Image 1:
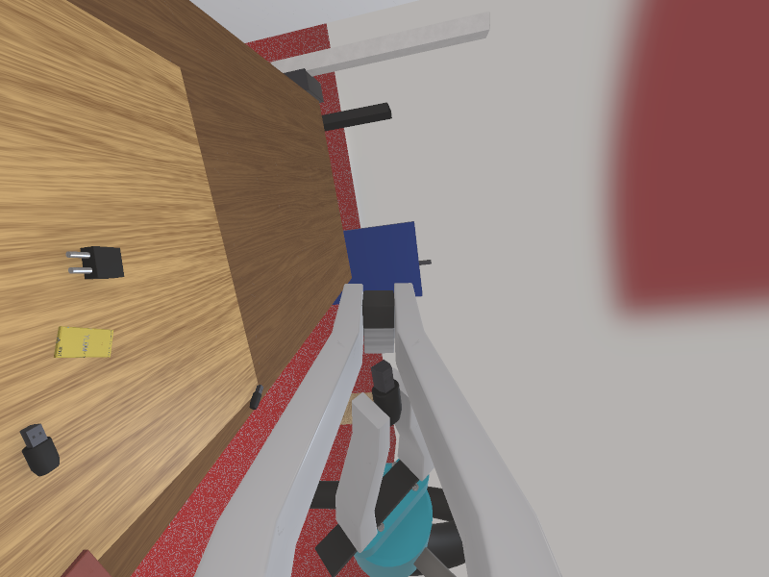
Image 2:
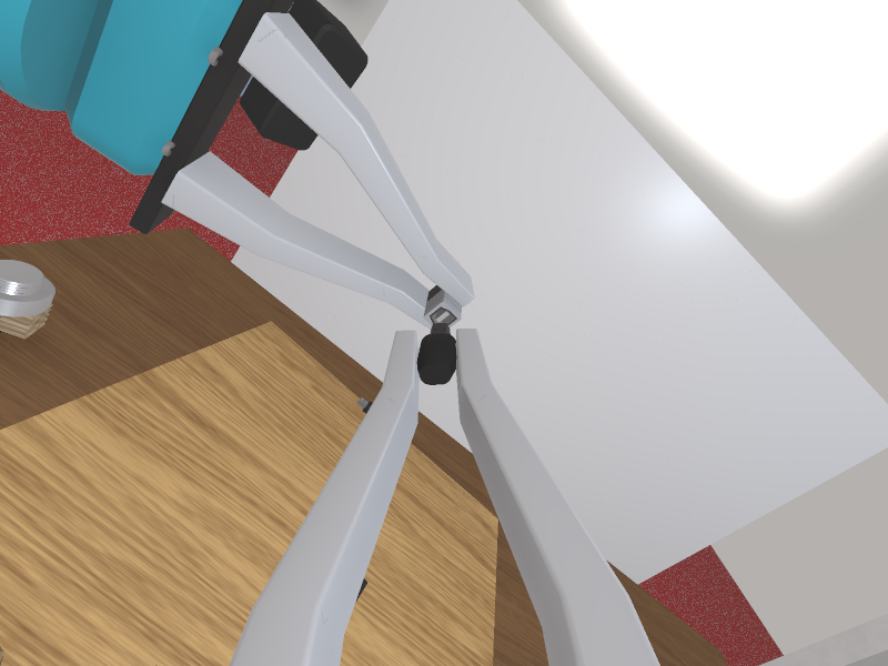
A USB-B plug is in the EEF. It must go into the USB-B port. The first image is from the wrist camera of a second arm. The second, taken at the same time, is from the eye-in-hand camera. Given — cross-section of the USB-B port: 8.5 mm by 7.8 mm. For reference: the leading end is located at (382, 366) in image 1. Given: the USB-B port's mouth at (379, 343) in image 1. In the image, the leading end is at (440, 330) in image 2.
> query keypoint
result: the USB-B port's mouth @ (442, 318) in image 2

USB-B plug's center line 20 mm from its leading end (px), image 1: (387, 399)
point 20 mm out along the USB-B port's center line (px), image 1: (379, 376)
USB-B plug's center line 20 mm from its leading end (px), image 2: (437, 355)
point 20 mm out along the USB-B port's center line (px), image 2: (438, 345)
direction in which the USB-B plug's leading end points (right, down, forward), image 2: [0.04, -0.44, 0.90]
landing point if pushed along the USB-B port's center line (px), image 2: (442, 315)
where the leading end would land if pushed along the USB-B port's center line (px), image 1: (381, 345)
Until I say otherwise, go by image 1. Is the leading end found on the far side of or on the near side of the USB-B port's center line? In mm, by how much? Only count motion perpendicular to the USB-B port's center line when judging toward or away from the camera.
near side, 1.1 mm
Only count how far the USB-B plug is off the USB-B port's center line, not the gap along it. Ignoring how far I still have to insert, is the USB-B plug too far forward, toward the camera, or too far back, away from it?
It's too far forward.
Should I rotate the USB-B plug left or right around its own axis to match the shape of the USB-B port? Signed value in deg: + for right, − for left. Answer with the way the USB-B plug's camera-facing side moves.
-39
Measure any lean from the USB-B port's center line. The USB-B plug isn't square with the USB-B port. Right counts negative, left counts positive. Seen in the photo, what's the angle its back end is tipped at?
-6°
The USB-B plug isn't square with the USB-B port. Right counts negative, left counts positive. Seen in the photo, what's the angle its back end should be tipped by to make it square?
6°
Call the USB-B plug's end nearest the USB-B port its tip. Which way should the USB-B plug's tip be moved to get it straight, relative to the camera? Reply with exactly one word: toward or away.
toward
